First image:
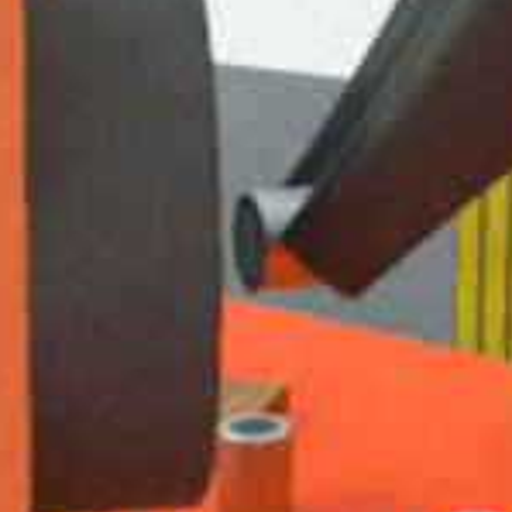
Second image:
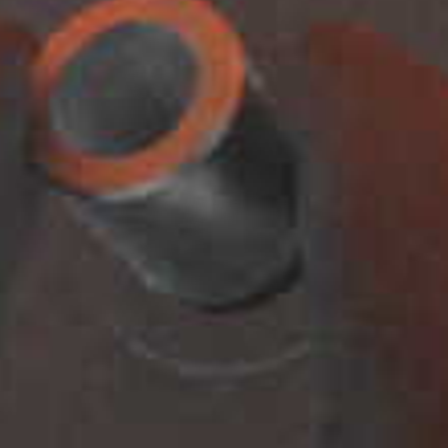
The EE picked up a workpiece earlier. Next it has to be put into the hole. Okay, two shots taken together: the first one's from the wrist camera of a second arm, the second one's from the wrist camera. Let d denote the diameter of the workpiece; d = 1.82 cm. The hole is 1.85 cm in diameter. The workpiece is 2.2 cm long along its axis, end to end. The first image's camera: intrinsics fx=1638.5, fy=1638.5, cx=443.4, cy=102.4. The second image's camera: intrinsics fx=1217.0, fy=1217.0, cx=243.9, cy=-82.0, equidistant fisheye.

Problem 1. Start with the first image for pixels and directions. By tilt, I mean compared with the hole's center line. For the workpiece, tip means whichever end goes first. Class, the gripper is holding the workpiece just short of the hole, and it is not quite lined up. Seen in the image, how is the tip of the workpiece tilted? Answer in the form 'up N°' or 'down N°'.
down 3°

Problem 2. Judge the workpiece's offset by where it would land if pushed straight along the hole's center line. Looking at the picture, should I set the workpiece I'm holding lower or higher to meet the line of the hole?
lower

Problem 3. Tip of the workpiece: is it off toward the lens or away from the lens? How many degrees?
Toward the lens, 12°
